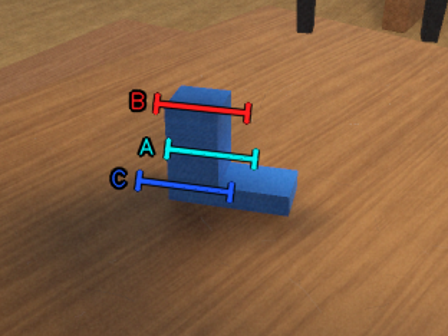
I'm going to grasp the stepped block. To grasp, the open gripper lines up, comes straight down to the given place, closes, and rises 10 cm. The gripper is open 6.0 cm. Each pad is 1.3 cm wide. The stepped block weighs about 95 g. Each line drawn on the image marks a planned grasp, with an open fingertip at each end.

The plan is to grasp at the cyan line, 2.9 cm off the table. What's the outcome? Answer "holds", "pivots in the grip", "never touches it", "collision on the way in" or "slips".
holds
